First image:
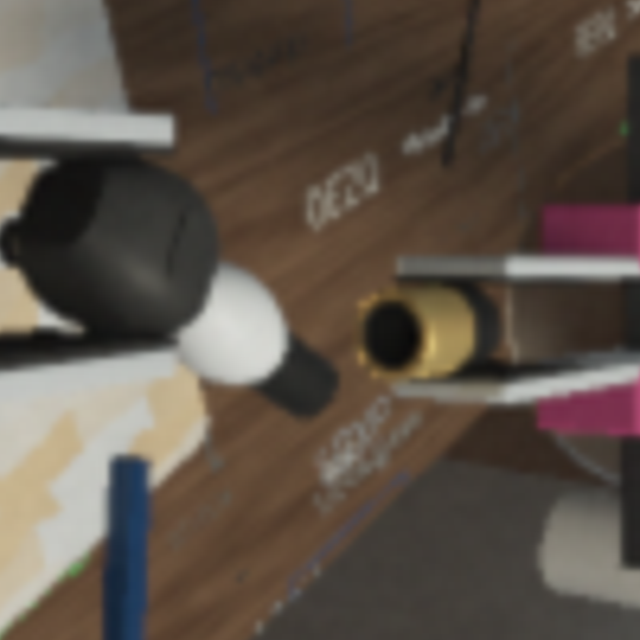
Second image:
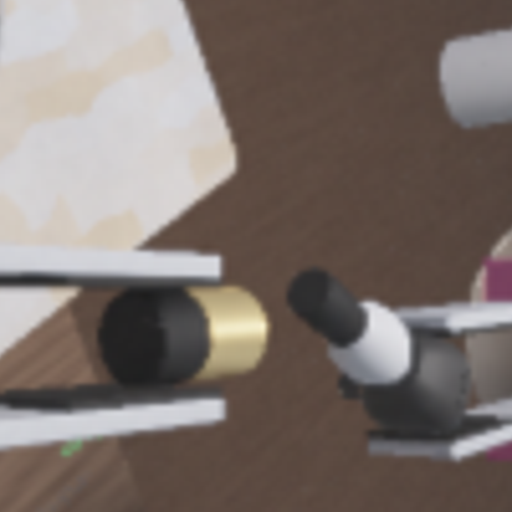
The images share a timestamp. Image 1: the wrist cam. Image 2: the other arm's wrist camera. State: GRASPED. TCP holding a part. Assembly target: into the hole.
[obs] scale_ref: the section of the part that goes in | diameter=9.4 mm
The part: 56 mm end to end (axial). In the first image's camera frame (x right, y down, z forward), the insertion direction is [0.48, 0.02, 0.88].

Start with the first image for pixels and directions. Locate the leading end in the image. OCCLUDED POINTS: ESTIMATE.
(311, 388)

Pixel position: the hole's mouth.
(391, 335)

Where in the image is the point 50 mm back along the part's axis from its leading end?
(89, 225)

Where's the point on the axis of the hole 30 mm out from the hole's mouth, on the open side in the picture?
(277, 350)

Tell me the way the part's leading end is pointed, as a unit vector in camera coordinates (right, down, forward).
[0.44, 0.47, 0.77]

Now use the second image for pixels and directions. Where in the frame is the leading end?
(308, 290)

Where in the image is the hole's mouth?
(231, 330)

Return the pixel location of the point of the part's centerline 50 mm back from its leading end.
(427, 394)

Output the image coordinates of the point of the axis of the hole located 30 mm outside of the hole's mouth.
(332, 322)

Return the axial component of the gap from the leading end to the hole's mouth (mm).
22.1 mm

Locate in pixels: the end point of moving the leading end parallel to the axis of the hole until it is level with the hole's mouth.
(231, 293)

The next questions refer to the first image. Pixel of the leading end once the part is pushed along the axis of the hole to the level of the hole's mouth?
(392, 374)

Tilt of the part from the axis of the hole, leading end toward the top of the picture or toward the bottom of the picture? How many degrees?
Down, 27°

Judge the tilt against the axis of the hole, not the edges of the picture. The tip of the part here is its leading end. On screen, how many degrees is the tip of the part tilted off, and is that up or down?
27°, down

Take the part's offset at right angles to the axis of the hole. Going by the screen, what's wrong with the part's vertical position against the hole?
It's low

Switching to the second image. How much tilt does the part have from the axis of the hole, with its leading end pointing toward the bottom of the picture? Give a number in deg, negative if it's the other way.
-27

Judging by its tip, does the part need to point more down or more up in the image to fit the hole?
down
